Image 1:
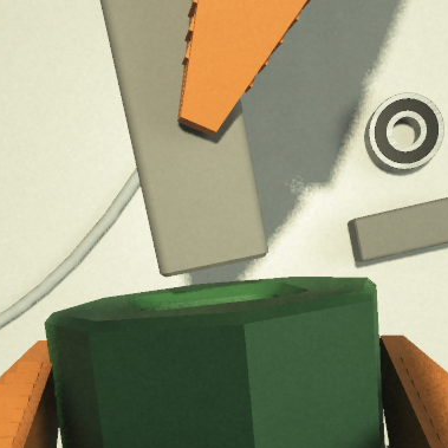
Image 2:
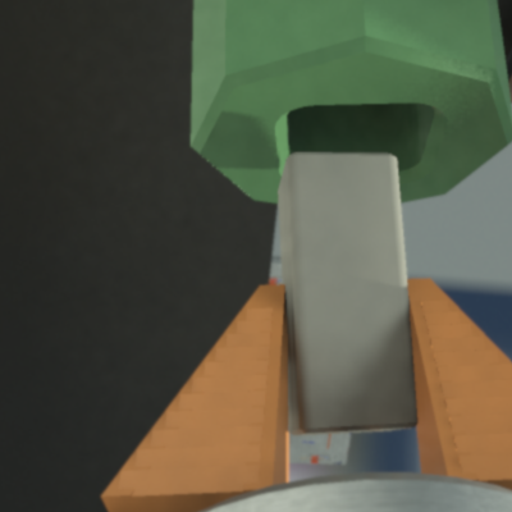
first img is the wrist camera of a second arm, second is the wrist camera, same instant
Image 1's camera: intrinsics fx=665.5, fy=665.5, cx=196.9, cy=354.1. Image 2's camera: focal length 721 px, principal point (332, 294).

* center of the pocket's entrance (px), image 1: (212, 295)
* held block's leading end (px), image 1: (214, 263)
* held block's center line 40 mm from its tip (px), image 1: (167, 27)
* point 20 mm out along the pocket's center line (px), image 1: (201, 177)
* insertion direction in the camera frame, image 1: [0.10, 0.98, 0.18]
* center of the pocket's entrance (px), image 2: (358, 149)
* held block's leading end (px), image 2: (334, 172)
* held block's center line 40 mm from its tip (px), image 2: (349, 400)
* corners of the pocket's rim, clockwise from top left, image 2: (285, 112), (440, 108), (419, 180), (290, 183)
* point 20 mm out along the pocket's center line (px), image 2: (364, 252)
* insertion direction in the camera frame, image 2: [-0.04, -0.95, 0.31]
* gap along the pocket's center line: 5 mm
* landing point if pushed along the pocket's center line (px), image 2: (333, 146)
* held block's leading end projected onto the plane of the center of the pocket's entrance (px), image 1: (217, 292)
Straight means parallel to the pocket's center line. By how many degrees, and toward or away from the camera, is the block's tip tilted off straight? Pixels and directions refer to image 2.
6 degrees, toward the camera.
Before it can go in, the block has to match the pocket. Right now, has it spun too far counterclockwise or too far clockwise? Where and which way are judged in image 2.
clockwise
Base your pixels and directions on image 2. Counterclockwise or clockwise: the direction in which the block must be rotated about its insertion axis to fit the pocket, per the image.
counterclockwise
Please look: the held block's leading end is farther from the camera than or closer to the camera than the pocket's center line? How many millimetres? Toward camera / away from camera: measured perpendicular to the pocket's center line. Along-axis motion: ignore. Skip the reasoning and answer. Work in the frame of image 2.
closer, 2 mm
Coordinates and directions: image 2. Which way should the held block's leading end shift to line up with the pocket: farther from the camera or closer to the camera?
farther
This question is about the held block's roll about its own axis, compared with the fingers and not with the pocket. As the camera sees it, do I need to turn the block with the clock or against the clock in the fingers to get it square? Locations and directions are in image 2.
against
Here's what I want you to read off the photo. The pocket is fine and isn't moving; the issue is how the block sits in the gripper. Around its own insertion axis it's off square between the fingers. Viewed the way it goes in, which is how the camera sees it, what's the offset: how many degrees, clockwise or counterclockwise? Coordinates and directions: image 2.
10 degrees clockwise
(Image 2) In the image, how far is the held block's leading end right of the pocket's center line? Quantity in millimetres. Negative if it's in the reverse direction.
-5
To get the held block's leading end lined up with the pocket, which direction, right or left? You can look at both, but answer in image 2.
right
